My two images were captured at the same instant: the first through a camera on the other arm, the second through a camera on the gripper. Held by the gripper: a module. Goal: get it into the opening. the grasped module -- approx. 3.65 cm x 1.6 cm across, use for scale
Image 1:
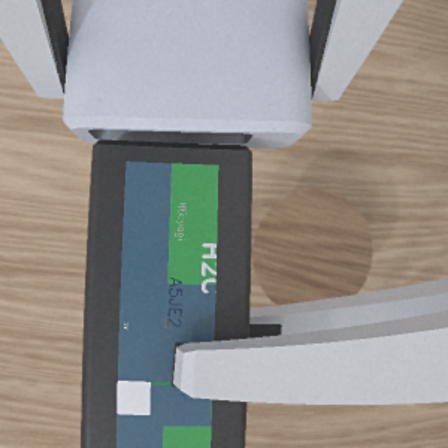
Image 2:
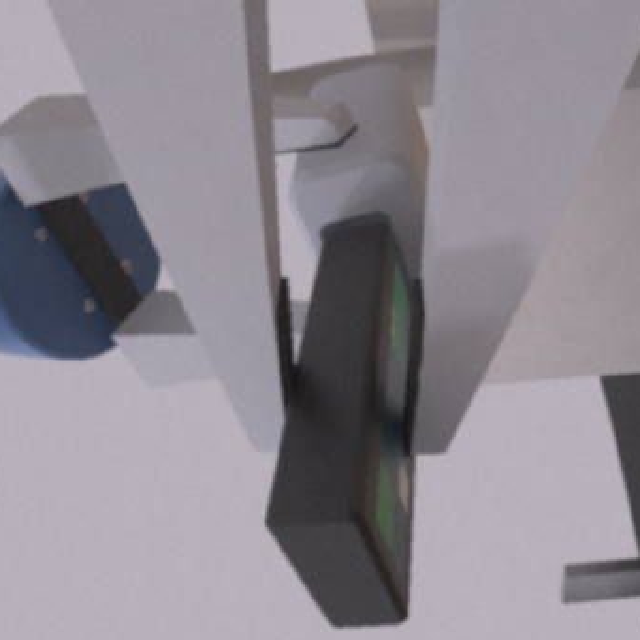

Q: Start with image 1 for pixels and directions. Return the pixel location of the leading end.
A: (172, 148)

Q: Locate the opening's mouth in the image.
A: (170, 137)

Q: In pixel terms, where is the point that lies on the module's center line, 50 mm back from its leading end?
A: (165, 360)

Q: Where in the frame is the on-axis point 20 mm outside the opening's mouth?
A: (168, 221)

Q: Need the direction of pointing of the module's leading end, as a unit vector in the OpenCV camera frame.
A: [0.03, -0.96, 0.29]

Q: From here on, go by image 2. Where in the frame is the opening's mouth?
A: (374, 281)

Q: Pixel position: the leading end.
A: (374, 285)

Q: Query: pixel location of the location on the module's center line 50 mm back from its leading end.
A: (357, 440)

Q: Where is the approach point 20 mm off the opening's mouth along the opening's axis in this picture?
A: (373, 331)

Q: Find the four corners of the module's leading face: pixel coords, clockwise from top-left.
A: (328, 233), (384, 223), (415, 333), (365, 341)

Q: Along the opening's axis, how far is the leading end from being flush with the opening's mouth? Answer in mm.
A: 2.6 mm

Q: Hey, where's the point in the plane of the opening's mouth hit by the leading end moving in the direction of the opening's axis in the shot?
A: (374, 279)

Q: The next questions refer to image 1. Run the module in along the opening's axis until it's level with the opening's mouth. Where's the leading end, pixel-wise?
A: (172, 137)

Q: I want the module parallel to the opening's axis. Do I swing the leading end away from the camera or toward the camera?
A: toward

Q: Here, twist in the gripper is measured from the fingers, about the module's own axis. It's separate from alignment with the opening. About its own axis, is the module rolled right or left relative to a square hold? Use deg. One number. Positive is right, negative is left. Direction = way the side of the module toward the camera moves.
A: -16

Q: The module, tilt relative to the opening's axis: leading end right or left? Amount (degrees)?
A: 0°

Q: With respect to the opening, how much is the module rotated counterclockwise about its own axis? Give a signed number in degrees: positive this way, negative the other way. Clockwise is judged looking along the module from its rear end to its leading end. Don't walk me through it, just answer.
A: -2

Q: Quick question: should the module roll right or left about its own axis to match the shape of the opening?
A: left
